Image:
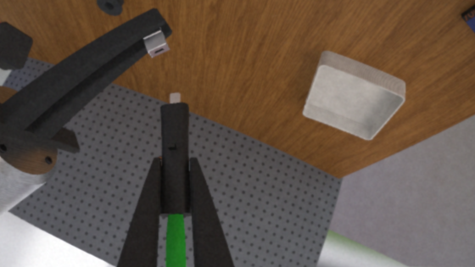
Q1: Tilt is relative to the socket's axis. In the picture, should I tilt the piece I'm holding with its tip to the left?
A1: Yes
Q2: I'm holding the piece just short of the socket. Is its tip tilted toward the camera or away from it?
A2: Away from the camera.
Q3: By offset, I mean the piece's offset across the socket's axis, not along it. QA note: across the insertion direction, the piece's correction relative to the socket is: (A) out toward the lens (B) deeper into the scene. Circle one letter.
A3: B
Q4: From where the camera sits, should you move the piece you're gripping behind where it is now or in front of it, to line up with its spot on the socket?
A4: Behind
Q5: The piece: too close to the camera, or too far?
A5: Too close
